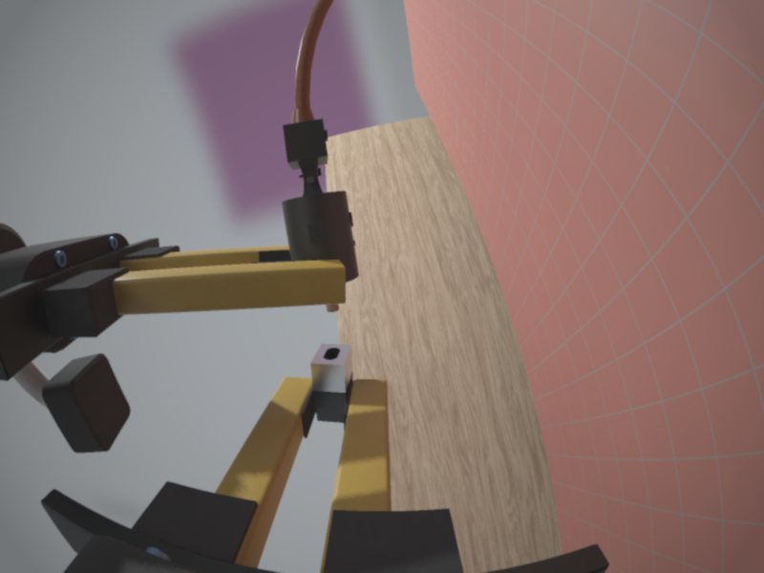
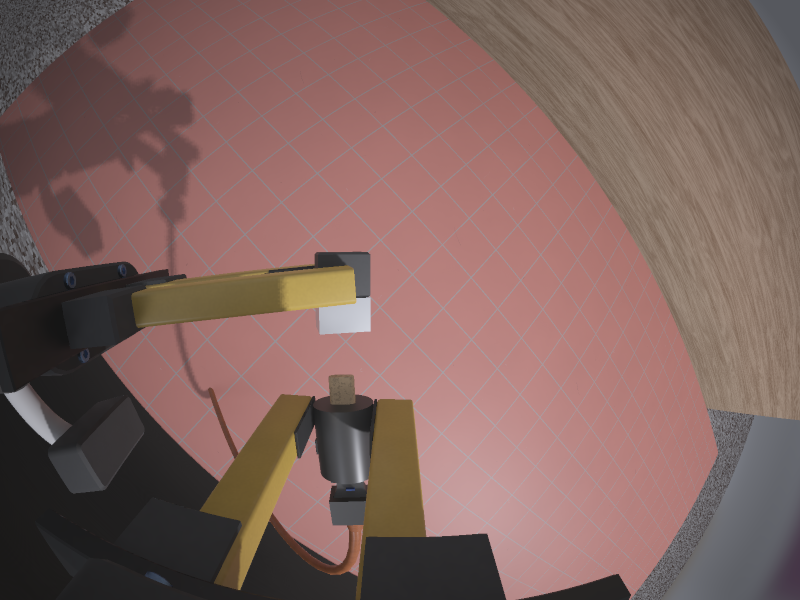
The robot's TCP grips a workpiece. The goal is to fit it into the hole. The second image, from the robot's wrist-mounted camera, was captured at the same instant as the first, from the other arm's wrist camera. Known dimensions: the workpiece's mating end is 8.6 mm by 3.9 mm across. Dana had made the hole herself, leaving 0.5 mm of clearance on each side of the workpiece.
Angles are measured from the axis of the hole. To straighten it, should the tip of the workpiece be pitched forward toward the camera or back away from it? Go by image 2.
The tip should be pitched forward toward the camera.
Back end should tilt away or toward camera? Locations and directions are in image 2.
away
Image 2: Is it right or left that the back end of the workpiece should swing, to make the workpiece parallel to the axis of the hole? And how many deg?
1° left
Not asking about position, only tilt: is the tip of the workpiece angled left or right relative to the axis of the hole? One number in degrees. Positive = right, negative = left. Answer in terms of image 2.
-1
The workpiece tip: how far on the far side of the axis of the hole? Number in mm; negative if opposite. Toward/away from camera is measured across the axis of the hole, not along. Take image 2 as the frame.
+1.3
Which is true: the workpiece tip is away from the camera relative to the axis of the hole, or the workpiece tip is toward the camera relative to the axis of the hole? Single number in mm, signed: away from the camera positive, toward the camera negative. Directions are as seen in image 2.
+1.3
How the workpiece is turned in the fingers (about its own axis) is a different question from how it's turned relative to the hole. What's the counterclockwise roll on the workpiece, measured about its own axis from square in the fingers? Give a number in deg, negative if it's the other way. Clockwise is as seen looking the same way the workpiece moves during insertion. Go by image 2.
-5
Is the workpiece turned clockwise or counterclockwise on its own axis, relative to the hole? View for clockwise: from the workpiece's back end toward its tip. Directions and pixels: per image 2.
Counterclockwise
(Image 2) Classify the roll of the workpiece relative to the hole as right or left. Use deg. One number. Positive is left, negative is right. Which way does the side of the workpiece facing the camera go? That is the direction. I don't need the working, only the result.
+14
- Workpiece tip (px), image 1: (333, 308)
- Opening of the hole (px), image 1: (331, 353)
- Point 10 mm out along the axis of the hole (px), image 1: (330, 326)
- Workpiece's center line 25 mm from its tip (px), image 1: (319, 230)
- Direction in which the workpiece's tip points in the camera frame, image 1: [0.14, 0.96, 0.24]
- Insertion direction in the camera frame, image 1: [0.01, 0.97, 0.25]
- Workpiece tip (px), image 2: (341, 375)
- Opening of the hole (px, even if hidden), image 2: (342, 328)
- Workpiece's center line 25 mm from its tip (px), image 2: (346, 444)
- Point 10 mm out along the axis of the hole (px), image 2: (343, 358)
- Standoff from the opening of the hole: 16.4 mm
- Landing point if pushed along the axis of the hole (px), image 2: (339, 327)
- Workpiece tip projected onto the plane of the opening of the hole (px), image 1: (335, 354)
